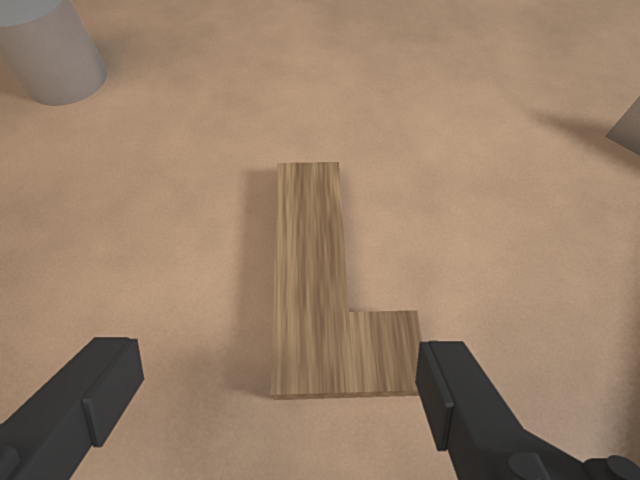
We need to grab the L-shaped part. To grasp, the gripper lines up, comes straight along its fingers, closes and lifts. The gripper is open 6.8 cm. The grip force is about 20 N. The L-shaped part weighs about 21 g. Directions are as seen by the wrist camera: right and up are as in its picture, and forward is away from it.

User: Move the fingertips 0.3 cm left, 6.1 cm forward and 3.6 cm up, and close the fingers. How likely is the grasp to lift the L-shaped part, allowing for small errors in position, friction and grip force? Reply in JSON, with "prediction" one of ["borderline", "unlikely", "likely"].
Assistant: {"prediction": "likely"}

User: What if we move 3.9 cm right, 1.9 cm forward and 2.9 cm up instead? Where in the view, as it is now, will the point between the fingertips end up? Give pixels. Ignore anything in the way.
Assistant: (418, 240)

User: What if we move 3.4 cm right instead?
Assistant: (416, 360)

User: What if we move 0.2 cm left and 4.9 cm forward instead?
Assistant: (287, 320)

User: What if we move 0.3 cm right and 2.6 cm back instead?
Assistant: (281, 403)

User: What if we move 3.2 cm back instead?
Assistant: (259, 418)
